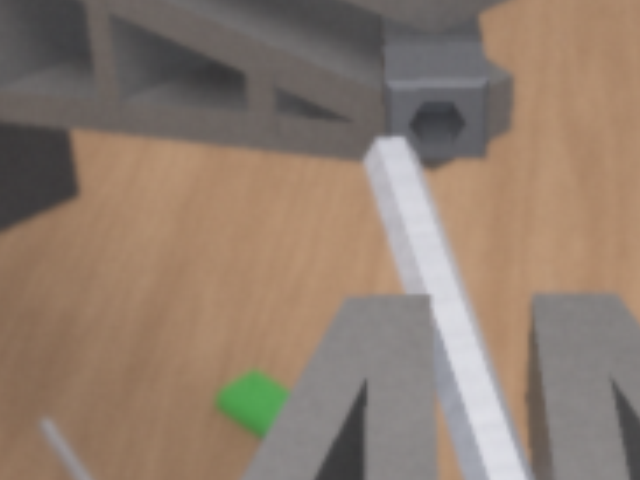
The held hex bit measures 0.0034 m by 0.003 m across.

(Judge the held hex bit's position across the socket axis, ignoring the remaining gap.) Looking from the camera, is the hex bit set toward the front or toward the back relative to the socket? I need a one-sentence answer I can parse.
It is set toward the back.

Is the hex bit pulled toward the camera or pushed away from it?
pushed

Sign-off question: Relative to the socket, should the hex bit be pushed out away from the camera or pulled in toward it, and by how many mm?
In toward the camera, 1.8 mm

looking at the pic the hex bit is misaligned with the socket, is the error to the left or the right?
to the left

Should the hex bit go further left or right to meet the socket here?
right

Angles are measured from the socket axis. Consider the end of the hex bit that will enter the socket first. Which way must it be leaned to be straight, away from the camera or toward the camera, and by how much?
Away from the camera, 2.3°

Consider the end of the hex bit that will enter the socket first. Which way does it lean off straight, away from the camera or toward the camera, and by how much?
Toward the camera, 2.3°

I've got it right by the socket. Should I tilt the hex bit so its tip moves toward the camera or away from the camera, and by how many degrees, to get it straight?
Tip away from the camera, 2.3°

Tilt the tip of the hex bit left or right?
Right

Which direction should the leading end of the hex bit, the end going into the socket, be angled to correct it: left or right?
right

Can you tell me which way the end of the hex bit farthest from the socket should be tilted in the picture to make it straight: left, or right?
Left
